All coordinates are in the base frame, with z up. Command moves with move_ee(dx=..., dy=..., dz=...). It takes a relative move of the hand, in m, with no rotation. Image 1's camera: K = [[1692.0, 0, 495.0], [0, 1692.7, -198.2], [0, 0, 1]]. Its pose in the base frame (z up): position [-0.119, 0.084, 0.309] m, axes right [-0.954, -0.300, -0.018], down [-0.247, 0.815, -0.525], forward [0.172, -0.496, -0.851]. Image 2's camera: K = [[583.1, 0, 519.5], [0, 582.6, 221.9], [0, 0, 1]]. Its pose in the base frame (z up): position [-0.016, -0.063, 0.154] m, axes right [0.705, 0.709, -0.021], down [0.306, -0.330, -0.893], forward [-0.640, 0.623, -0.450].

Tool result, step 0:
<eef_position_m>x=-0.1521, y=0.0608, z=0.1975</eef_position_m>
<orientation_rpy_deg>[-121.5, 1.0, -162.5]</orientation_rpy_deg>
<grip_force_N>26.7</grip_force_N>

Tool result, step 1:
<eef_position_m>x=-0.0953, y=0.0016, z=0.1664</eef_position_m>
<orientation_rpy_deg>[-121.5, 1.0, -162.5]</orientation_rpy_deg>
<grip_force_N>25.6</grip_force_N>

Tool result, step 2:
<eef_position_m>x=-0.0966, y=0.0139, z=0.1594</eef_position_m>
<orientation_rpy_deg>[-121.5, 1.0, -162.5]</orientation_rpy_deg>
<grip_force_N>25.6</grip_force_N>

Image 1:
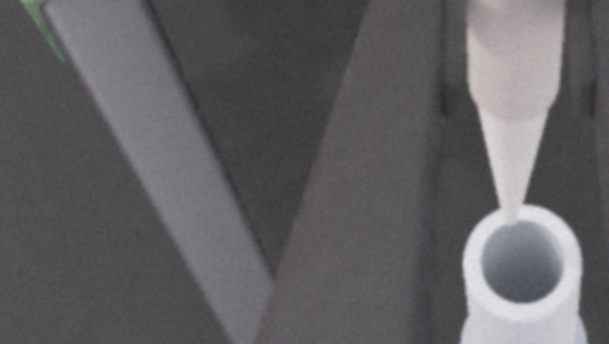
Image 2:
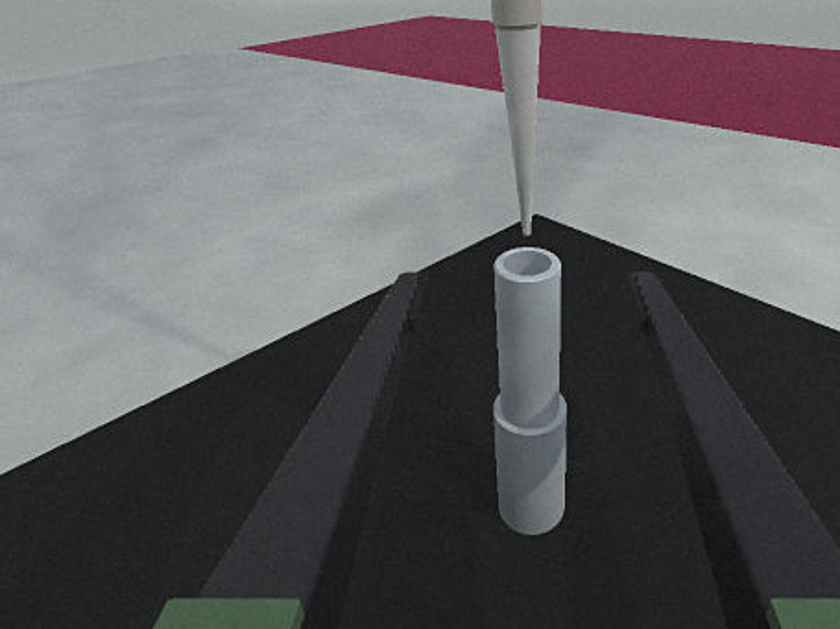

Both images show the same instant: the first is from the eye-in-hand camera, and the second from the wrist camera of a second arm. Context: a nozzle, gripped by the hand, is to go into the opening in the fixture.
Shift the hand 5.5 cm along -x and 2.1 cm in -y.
move_ee(dx=-0.0550, dy=-0.0210, dz=0.0000)
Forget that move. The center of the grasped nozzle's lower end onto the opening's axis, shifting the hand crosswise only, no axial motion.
move_ee(dx=-0.0022, dy=0.0022, dz=0.0000)
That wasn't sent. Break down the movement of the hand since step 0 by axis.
x=0.0555, y=-0.0469, z=-0.0381
